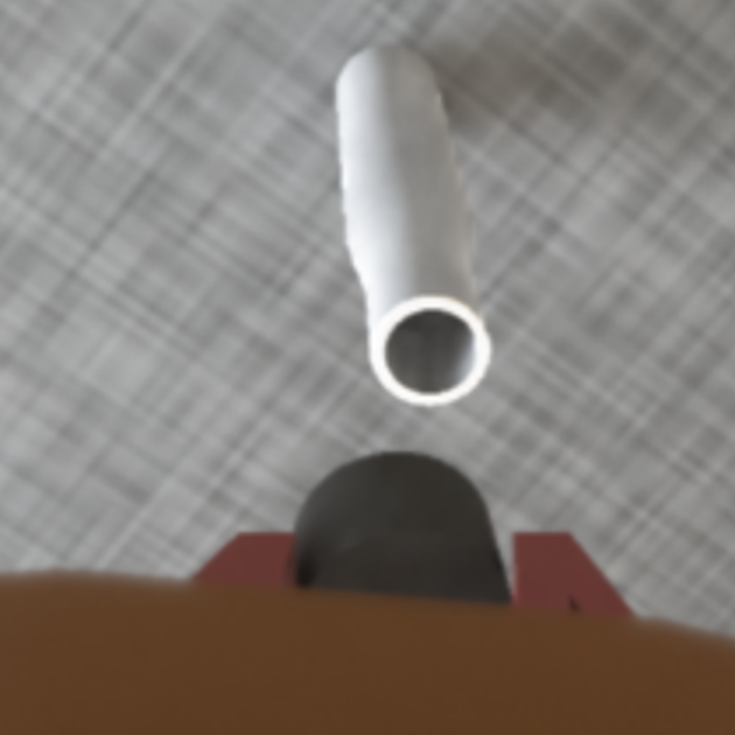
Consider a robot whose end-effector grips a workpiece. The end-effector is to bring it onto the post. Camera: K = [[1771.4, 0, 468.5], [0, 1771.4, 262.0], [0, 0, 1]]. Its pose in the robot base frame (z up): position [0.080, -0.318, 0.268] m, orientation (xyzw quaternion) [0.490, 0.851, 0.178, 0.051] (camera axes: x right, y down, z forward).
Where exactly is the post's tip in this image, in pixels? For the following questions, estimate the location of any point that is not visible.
(431, 352)

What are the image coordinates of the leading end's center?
(392, 538)

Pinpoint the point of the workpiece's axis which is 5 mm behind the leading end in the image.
(398, 571)

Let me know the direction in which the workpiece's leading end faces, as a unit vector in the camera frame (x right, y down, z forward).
[-0.13, -0.36, 0.92]

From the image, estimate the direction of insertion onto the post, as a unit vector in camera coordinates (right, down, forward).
[-0.09, -0.35, 0.93]

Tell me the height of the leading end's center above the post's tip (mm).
30.5 mm

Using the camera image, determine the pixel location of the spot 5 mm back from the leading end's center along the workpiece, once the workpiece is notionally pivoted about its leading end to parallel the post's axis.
(395, 571)

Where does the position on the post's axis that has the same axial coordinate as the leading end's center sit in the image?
(457, 506)

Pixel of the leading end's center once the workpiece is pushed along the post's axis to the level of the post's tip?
(377, 380)

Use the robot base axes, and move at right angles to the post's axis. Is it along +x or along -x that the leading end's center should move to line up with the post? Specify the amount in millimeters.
-x, 5.0 mm

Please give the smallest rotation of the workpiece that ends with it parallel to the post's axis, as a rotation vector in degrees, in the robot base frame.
[2, 1, 0]

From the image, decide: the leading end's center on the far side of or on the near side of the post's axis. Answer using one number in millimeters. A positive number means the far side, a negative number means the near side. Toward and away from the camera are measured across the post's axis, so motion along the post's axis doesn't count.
+2.1

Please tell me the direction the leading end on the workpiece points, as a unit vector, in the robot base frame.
[0.01, -0.04, -1.00]

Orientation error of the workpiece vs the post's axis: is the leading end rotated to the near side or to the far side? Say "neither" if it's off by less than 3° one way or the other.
neither

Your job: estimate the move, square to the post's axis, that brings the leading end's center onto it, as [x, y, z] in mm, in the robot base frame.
[-5.0, 3.1, 0.0]
